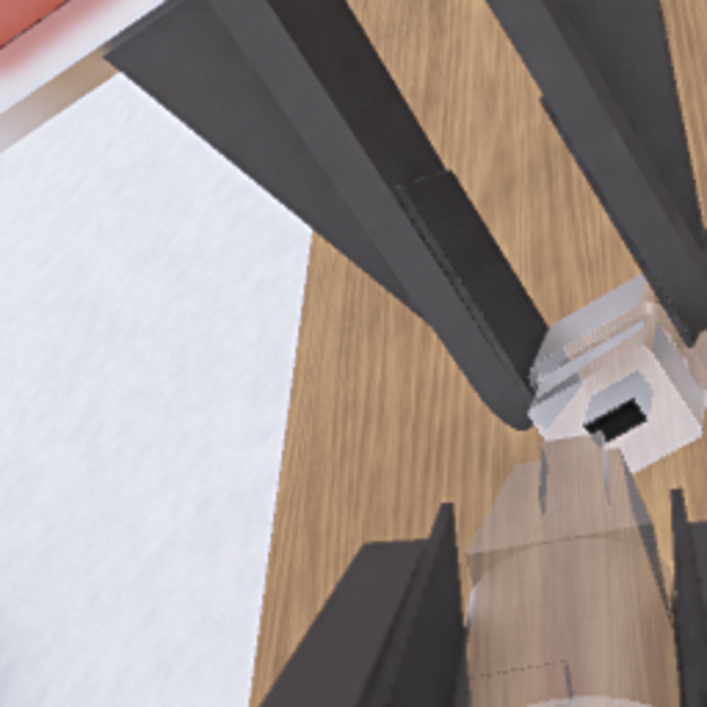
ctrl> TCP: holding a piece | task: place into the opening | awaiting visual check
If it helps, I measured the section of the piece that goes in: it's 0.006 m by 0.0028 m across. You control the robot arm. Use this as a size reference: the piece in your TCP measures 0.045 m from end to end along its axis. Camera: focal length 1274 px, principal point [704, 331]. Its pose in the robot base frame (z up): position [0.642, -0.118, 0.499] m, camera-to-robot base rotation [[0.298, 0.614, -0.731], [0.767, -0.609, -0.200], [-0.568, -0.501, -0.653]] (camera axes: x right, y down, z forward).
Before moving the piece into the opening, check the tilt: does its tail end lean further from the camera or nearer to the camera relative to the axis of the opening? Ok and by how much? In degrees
Further, 1 degree
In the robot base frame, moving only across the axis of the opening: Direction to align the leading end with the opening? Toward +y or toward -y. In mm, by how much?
+y, 1.5 mm
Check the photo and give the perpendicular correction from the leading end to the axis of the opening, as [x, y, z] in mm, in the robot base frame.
[1.4, 1.5, -2.6]
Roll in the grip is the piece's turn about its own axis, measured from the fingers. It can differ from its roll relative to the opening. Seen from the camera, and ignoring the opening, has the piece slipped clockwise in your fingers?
No
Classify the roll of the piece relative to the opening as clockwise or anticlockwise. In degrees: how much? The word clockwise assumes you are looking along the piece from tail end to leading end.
Clockwise, 23 degrees
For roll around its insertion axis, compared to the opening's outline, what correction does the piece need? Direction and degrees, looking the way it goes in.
Counterclockwise 23°
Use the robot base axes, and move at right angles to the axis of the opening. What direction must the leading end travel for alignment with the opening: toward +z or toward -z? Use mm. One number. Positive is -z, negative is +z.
2.6
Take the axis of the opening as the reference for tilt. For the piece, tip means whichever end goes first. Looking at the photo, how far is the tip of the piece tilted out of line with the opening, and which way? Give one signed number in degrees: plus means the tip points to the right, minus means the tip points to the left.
-7°
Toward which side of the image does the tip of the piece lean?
Left
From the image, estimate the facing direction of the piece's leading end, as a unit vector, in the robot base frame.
[-0.93, -0.02, -0.37]
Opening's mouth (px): [615, 423]
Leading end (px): [575, 448]
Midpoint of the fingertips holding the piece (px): [570, 608]
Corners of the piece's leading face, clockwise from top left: [542, 441], [603, 431], [608, 455], [548, 465]
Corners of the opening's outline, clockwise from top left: [582, 425], [633, 397], [648, 420], [598, 448]
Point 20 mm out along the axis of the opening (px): [594, 513]
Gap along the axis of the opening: 9.1 mm
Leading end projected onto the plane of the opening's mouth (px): [586, 411]
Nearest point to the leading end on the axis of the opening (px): [606, 460]
